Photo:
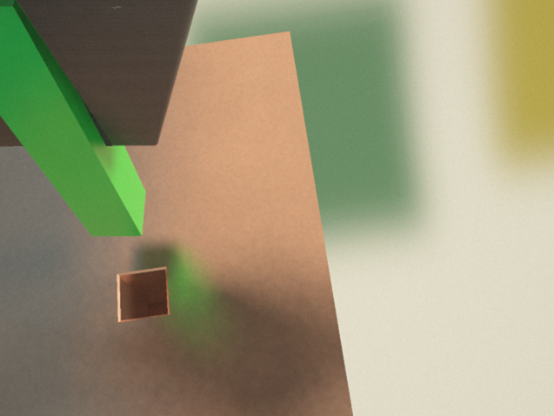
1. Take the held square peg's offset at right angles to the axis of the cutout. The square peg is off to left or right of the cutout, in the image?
Left

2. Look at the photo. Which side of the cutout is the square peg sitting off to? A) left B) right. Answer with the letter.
A

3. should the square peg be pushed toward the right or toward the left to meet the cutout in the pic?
toward the right

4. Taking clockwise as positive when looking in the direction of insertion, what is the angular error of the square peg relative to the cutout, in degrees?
7°

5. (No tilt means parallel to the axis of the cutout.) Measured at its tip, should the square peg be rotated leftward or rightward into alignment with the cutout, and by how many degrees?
Rightward, 4°

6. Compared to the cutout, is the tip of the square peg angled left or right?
Left.

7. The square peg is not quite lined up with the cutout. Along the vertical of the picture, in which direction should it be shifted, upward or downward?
Downward

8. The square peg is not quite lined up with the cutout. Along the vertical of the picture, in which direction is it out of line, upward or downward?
Upward
